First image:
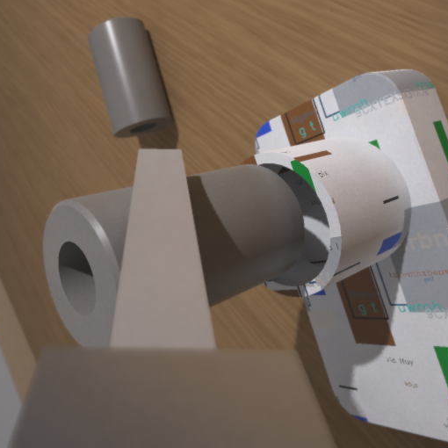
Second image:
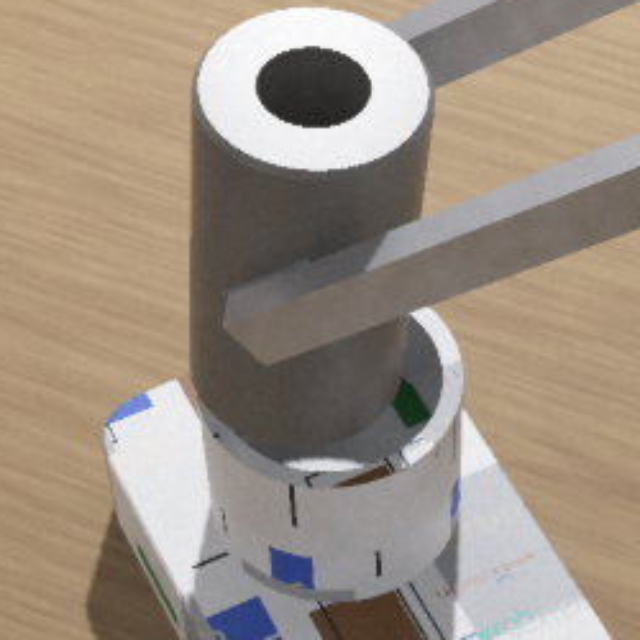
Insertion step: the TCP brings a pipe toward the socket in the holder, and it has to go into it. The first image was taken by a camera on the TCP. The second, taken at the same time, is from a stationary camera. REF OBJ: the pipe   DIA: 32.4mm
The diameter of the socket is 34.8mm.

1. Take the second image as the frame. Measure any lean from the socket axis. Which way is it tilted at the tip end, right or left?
left
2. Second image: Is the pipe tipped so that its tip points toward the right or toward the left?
Its tip points toward the left.
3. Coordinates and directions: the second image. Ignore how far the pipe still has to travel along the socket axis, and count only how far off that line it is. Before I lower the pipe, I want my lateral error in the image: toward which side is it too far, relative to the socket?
The left.
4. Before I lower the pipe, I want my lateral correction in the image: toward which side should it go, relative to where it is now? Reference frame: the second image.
The right.
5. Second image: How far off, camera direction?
0.8 mm too far from the camera.
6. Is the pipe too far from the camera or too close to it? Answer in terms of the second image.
Too far from the camera, by 0.8 mm.
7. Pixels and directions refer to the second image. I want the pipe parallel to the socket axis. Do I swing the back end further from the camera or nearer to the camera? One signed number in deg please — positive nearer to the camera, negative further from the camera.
2.5
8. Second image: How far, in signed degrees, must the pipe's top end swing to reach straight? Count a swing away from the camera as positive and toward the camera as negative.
-2.5°
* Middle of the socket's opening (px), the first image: (275, 225)
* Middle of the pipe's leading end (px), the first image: (254, 221)
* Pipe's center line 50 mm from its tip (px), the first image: (103, 269)
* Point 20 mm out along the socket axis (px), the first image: (221, 243)
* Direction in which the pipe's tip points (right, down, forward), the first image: [0.78, -0.16, 0.61]
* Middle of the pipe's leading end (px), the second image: (295, 363)
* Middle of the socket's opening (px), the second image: (329, 378)
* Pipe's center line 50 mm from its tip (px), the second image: (311, 122)
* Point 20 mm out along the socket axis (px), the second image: (324, 295)
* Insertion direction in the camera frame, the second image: [0.07, 0.53, 0.85]
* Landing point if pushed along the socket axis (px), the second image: (296, 376)
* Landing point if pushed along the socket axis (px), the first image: (261, 218)
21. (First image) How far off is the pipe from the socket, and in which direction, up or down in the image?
2.9 mm up
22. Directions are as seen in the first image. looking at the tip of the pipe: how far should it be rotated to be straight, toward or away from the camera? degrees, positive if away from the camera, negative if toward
-5.6°
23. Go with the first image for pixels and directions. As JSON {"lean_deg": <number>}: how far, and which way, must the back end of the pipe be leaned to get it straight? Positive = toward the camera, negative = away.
{"lean_deg": -5.6}
